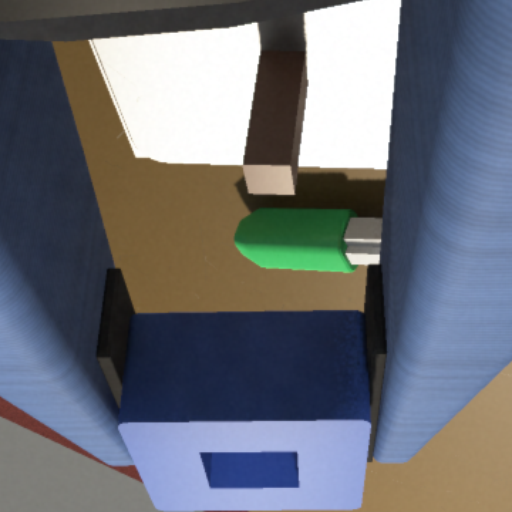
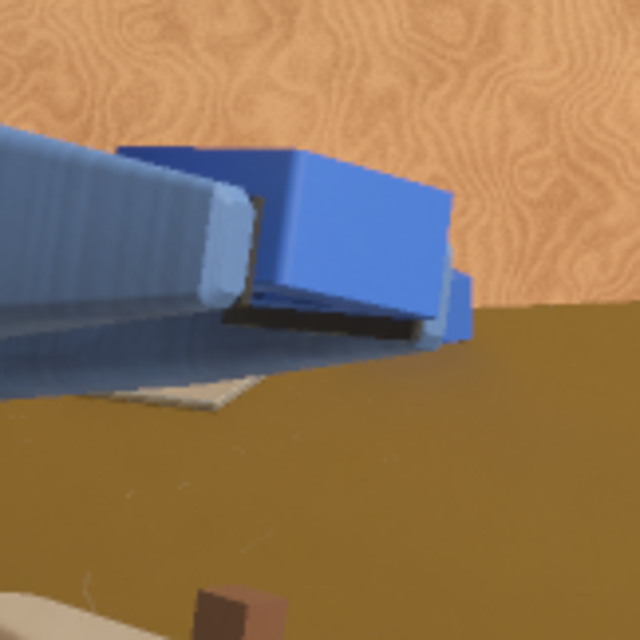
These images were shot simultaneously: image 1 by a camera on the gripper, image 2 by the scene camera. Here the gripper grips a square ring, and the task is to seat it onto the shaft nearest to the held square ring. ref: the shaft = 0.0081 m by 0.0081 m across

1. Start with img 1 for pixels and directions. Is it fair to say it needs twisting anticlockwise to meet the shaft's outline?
Yes
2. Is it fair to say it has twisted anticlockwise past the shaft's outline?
No
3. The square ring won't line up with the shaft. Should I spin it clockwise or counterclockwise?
Spin it 4° counterclockwise.
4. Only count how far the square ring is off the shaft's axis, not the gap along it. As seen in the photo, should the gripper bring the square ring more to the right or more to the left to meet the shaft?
It should bring it more to the left.
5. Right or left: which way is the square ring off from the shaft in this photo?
It's off to the right.
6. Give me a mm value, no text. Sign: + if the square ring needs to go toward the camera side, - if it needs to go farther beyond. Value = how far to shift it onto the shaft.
-4.5
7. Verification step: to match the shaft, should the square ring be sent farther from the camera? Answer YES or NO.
YES
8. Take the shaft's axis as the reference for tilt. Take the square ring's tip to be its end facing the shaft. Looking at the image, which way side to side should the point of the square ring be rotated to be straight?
Right
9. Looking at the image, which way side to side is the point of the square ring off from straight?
Left
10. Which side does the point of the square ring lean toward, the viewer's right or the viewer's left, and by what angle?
The viewer's left, 5°
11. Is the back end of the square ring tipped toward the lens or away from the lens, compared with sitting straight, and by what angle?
Toward the lens, 6°
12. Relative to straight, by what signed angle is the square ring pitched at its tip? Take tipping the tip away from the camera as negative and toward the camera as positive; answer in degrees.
-6°
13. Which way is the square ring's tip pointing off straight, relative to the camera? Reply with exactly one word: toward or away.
away
